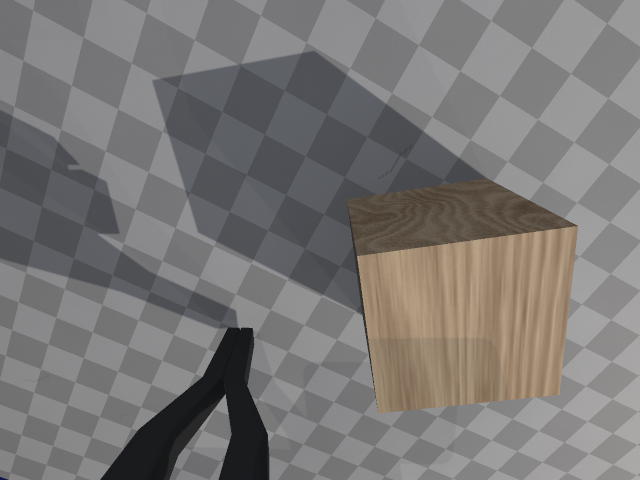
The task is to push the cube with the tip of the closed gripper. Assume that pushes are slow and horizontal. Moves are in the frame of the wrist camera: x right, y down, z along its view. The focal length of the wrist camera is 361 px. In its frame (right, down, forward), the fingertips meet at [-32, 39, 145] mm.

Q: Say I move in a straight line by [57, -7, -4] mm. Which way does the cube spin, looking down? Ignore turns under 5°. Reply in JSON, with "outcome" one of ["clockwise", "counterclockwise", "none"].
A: {"outcome": "counterclockwise"}

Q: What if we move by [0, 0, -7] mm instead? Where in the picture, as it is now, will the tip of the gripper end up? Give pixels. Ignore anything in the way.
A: [237, 341]
